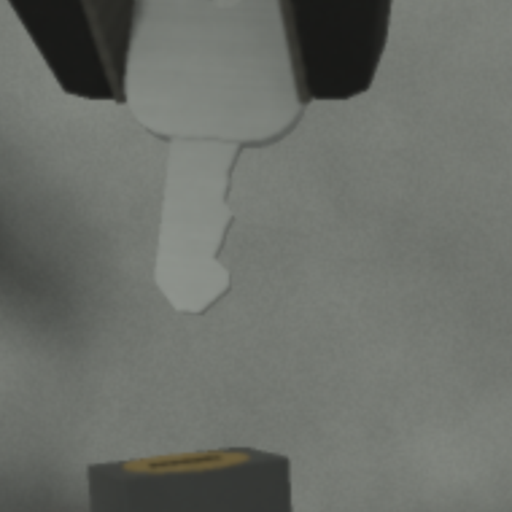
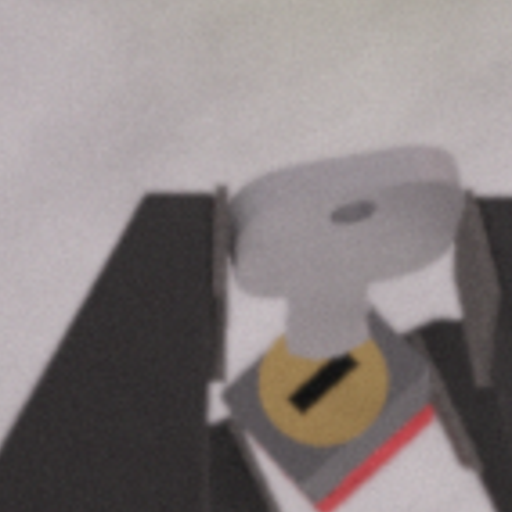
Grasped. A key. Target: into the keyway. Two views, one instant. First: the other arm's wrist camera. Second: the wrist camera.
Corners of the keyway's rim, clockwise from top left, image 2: [285, 398], [343, 346], [360, 364], [302, 416]
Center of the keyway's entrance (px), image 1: [185, 461]
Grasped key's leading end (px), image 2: [325, 347]
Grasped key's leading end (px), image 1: [189, 312]
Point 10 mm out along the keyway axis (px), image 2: [315, 363]
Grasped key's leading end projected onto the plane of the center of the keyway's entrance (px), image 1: [200, 461]
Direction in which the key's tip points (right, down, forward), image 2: [0.00, 0.45, 0.89]

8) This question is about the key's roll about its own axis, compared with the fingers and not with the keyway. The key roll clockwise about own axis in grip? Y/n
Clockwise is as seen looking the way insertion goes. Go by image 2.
No

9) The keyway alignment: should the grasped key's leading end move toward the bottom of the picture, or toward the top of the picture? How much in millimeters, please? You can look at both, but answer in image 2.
Down, 0.4 mm

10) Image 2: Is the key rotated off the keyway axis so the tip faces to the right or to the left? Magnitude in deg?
Left, 8 degrees
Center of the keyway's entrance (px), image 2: [323, 381]

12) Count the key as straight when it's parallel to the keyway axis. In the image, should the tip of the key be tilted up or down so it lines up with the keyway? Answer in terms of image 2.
up

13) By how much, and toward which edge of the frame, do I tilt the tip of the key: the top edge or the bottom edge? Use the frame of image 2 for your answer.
10° toward the top edge

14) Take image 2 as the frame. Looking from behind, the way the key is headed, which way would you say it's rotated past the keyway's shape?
Clockwise.
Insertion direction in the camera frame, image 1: [0.08, 0.98, 0.17]
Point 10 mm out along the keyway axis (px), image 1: [178, 371]
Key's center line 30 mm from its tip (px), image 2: [345, 214]
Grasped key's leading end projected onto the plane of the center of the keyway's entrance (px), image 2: [337, 377]
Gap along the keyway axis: 16.2 mm
